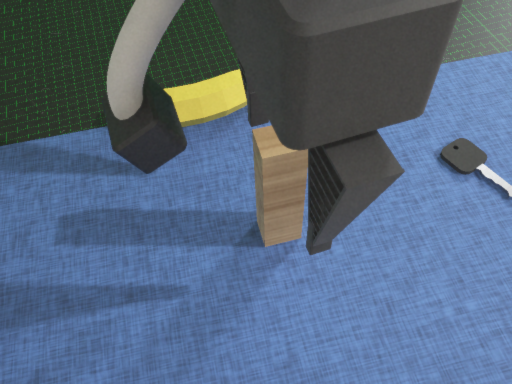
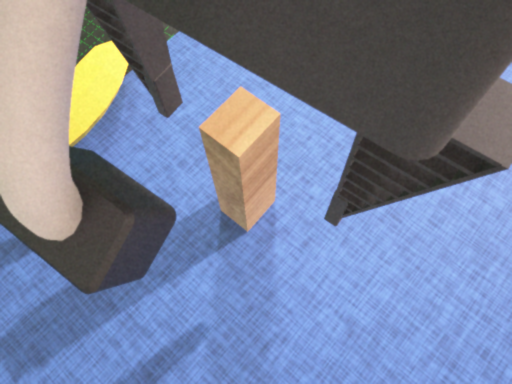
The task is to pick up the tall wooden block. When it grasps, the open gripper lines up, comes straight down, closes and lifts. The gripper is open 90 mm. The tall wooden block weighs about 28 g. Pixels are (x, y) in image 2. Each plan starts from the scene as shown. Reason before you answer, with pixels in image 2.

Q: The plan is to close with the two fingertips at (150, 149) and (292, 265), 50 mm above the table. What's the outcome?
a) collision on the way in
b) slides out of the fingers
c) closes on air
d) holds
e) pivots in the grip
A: Way in: clear.
Between the pads: nothing. They close 5 mm to the side of it.
Answer: c

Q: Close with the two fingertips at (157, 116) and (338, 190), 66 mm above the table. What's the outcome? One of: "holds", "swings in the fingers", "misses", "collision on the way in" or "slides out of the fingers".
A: Way in: clear.
The fingers overlap it by 26 mm from their tips.
Width at the pads: 23 mm
Once gripped, the pads press on it head-on.
Weight: about 28 g
Center of mass: (244, 171), 0 mm horizontally from the middle of where it's gripped
The pads can hold that.
Answer: holds

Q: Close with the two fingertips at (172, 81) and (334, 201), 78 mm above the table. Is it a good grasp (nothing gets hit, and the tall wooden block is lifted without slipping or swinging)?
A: Way in: clear.
The fingers overlap it by 13 mm from their tips.
Width at the pads: 20 mm
Once gripped, the pads press on it head-on.
Weight: about 28 g
Center of mass: (244, 171), 2 mm horizontally from the middle of where it's gripped
The pads can hold that.
Answer: Yes.

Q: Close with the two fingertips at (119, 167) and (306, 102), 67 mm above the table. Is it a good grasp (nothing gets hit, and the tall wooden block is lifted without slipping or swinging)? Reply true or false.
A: Way in: clear.
The fingers overlap it by 24 mm from their tips.
They meet a corner or a slope.
That's too steep for friction to hold.
Answer: false

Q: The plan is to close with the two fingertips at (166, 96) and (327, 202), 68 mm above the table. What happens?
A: Way in: clear.
The fingers overlap it by 23 mm from their tips.
Width at the pads: 20 mm
Once gripped, the pads press on it head-on.
Weight: about 28 g
Center of mass: (244, 171), 1 mm horizontally from the middle of where it's gripped
The pads can hold that.
Answer: It's held firmly, and lifts cleanly.

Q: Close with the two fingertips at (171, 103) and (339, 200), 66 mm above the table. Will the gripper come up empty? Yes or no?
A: Way in: clear.
The fingers overlap it by 25 mm from their tips.
Width at the pads: 22 mm
Once gripped, the pads press on it head-on.
Weight: about 28 g
Center of mass: (244, 171), 3 mm horizontally from the middle of where it's gripped
The pads can hold that.
Answer: No
